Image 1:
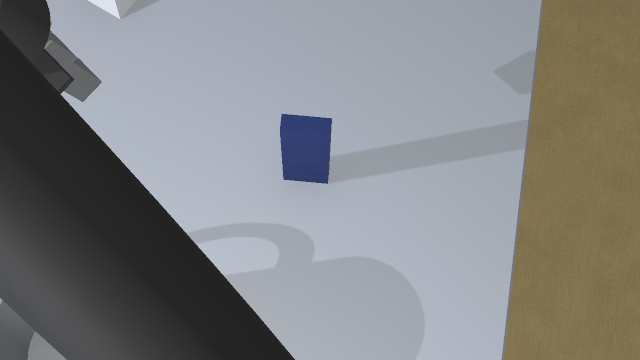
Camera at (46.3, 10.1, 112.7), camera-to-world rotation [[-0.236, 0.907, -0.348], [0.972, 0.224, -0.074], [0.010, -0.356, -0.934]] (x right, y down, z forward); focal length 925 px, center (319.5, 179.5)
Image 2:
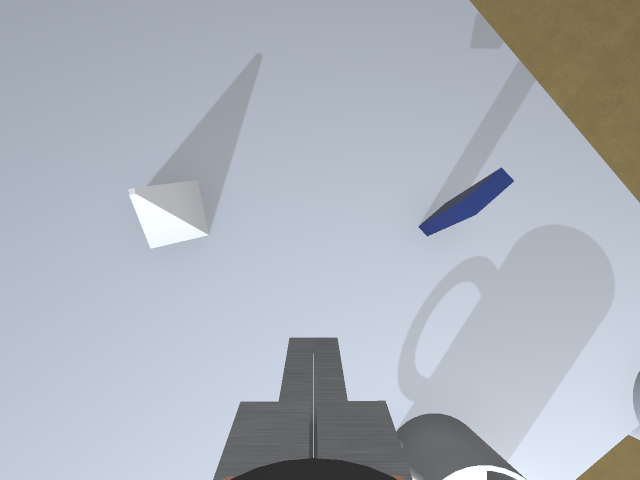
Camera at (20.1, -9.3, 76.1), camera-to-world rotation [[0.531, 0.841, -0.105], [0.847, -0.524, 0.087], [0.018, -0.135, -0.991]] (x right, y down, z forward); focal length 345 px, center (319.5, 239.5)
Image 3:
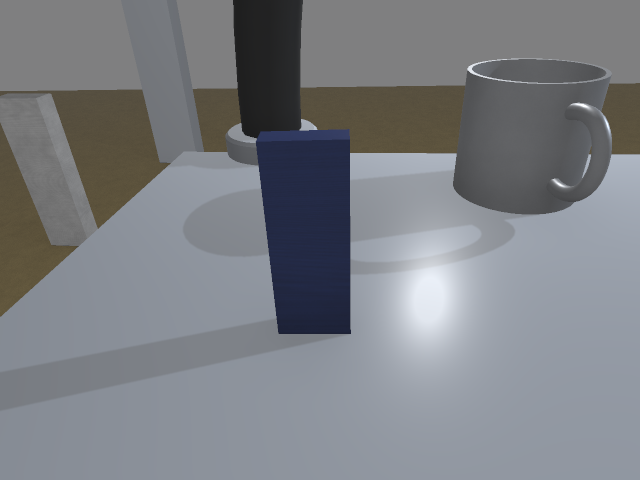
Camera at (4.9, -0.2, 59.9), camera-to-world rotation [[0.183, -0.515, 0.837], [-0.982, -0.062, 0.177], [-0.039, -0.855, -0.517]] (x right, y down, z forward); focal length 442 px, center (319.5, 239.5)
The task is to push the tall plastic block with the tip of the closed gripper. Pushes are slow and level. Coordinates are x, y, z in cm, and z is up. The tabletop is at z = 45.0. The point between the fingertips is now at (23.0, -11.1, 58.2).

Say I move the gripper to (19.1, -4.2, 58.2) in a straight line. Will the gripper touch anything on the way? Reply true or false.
false
